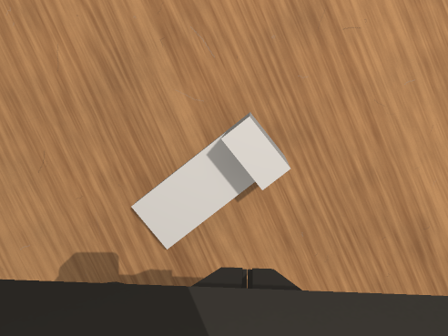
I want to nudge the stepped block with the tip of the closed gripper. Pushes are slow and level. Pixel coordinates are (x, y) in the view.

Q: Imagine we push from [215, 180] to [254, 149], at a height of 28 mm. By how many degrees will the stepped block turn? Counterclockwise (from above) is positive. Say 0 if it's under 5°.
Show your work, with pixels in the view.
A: In the view, it goes mostly right.
The center of mass is at [225, 169].
The push's line passes through the center of mass.
Pushing right, through the center of mass, slides it with almost no turn.
Answer: 0
